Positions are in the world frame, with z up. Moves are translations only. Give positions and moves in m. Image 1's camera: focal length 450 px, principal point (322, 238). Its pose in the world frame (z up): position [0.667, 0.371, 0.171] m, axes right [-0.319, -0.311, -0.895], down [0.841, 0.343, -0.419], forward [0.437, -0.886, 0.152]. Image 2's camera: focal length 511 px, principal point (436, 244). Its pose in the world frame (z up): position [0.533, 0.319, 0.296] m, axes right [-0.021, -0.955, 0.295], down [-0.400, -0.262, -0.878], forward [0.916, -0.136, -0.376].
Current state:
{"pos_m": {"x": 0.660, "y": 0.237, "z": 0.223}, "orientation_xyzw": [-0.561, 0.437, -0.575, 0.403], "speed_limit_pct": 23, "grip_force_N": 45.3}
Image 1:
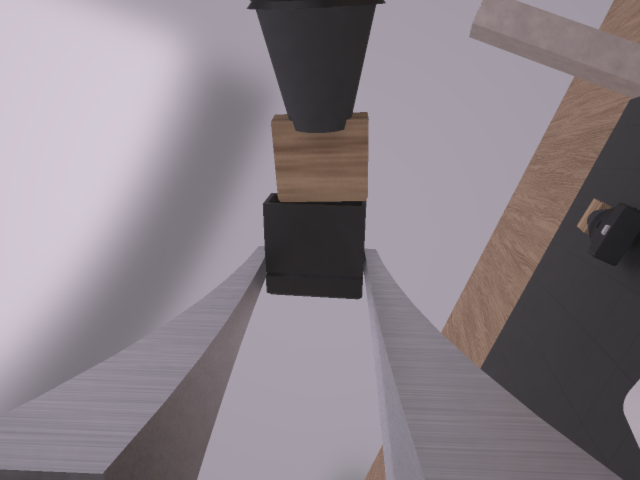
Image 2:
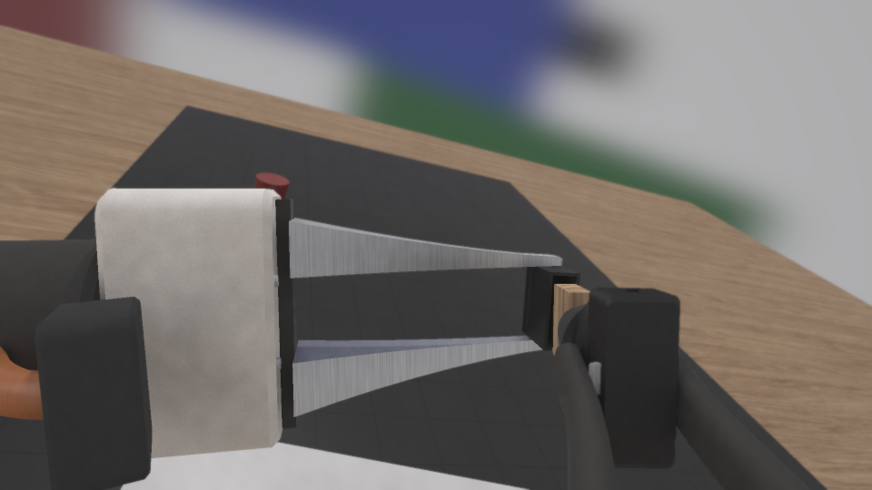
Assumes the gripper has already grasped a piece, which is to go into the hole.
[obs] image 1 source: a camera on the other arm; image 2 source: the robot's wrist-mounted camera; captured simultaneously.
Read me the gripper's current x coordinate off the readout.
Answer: 0.660
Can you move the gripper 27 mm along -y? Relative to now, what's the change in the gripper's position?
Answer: {"x": 0.000, "y": -0.027, "z": 0.000}
